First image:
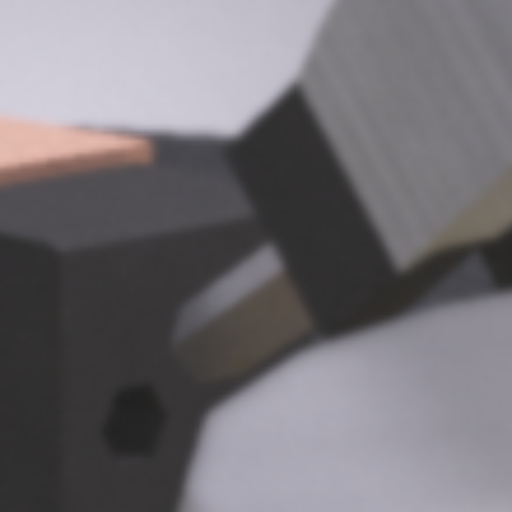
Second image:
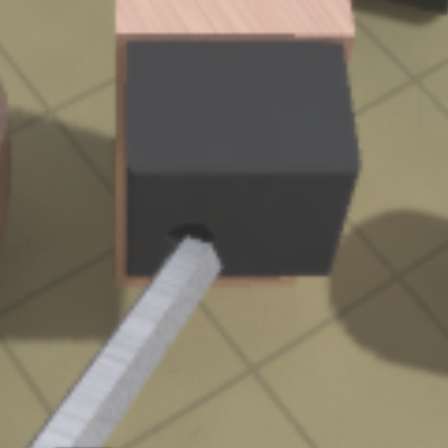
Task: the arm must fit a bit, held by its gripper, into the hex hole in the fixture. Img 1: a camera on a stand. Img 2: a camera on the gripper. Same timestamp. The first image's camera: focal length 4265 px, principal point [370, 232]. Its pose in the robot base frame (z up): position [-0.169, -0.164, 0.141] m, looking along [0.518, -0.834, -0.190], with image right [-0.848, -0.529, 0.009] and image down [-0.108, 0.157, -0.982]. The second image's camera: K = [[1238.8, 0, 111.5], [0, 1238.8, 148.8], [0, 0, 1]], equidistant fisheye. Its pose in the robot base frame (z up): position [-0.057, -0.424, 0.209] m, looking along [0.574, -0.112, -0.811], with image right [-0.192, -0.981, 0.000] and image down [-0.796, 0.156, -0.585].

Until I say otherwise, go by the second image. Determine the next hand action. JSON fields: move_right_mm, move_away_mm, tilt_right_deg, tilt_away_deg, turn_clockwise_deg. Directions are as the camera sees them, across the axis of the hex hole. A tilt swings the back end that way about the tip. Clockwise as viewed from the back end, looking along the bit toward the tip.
{"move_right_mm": -1.0, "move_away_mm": 8.4, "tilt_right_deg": 22, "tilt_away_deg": 27, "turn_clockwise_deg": 0}
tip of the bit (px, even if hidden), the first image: [208, 342]
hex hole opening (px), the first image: [134, 424]
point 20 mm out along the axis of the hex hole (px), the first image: [304, 465]
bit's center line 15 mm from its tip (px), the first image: [263, 304]
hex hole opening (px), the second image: [189, 237]
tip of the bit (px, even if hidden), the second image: [197, 258]
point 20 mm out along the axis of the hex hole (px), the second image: [194, 360]
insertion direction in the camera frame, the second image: [0.00, -0.81, 0.58]
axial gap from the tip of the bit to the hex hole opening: 8.6 mm
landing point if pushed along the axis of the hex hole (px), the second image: [195, 205]
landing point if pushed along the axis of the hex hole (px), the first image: [137, 327]
